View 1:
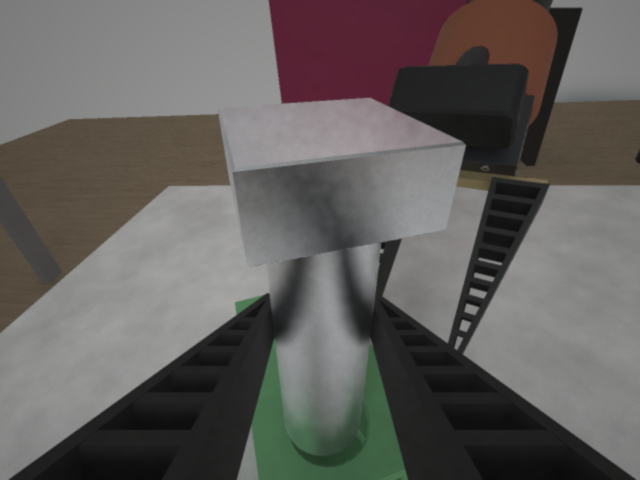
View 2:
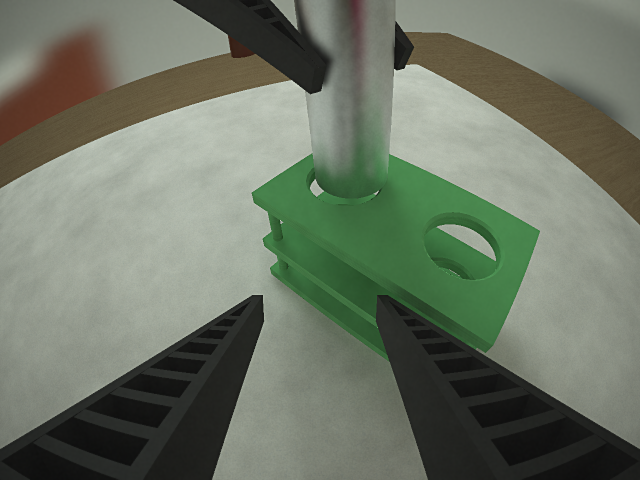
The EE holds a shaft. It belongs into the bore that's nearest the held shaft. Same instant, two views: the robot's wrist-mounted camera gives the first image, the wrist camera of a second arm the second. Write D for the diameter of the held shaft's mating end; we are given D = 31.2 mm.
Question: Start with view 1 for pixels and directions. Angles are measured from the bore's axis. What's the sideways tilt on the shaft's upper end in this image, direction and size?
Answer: Right, 4°
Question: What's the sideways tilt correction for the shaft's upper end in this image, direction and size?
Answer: Left, 4°
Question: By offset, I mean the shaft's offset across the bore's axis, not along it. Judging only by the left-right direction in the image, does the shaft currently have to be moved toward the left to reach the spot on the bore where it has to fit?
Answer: No
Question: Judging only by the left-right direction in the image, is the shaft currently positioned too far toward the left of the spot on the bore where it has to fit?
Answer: Yes
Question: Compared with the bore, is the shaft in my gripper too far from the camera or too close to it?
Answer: It's too far from the camera.
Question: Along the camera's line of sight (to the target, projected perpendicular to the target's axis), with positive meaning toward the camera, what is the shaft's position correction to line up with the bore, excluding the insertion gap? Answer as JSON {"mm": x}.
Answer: {"mm": 1.5}
